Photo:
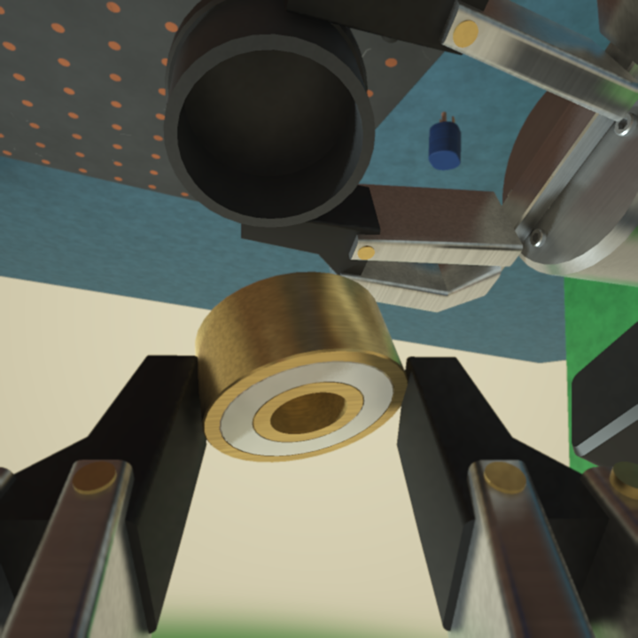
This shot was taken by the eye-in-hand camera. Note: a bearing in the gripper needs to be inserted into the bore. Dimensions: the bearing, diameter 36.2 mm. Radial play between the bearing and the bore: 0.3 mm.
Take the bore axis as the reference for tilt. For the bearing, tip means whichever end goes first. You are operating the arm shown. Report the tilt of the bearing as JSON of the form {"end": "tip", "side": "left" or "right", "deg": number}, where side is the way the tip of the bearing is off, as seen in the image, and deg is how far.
{"end": "tip", "side": "left", "deg": 8}
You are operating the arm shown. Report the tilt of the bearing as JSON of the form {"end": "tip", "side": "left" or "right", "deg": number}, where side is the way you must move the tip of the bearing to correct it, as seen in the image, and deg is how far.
{"end": "tip", "side": "right", "deg": 8}
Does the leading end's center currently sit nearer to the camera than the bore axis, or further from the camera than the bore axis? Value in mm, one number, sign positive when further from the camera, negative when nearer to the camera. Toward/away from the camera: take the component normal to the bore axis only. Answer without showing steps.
+22
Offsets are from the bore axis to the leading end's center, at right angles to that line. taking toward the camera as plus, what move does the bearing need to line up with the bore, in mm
+22 mm
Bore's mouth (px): [271, 146]
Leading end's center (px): [290, 339]
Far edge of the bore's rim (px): [277, 218]
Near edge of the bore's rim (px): [264, 50]
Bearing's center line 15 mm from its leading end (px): [307, 406]
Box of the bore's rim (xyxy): [177, 50, 362, 218]
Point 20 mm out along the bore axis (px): [276, 208]
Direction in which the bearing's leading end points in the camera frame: [-0.23, -0.75, 0.63]
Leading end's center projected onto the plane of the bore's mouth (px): [281, 231]
